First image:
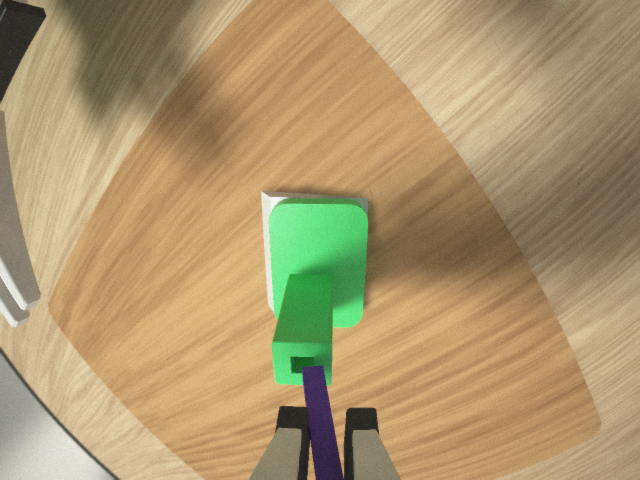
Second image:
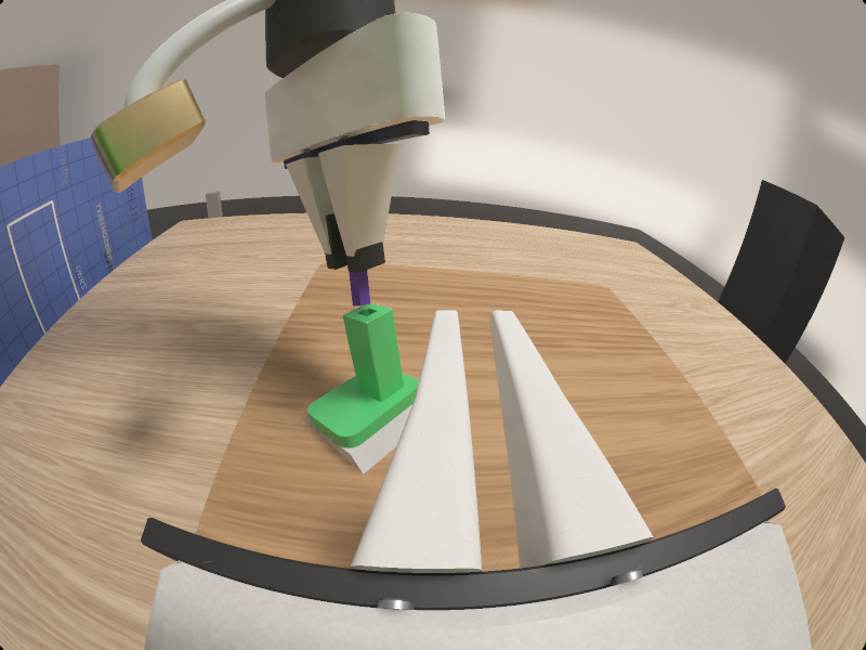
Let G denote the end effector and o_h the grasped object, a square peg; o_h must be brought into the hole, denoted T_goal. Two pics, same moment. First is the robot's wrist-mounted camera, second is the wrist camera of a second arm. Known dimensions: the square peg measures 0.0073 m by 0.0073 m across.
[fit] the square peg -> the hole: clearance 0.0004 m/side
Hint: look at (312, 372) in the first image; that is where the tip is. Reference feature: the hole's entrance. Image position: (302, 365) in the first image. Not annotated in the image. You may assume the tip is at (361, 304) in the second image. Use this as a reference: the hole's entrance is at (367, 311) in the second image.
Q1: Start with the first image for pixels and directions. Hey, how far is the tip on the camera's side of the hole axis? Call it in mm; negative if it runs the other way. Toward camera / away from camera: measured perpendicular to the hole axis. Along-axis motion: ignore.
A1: 1
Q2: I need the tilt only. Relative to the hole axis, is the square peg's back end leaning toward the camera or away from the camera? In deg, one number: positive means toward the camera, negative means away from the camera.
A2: -11
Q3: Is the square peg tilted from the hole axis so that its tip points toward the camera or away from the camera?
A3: Toward
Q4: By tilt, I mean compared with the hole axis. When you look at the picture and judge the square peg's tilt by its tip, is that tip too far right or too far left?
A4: The tip is too far left.
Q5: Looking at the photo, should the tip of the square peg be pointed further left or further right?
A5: It should be pointed further right.
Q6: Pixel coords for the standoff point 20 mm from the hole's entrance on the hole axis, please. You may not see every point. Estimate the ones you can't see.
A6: (297, 406)
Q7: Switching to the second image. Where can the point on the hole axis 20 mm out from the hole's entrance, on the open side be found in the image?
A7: (361, 277)
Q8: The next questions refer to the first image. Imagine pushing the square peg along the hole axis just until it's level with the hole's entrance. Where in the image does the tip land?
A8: (313, 365)
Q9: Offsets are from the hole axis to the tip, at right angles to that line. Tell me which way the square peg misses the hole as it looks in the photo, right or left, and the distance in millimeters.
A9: Right, 4 millimeters
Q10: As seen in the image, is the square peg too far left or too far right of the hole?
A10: Too far right
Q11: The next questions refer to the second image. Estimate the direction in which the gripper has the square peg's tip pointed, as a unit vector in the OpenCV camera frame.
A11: [0.09, 0.98, 0.18]
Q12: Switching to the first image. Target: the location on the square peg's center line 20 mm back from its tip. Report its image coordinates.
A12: (320, 421)
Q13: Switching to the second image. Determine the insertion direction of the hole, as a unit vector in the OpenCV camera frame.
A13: [0.08, 0.90, 0.43]
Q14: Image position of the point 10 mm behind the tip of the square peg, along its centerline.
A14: (359, 287)
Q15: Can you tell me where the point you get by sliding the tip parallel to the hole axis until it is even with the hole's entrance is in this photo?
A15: (362, 310)
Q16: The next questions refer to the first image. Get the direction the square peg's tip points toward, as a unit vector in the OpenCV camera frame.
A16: [-0.13, -0.52, 0.85]
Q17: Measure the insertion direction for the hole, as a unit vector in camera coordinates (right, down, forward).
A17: [0.04, -0.34, 0.94]
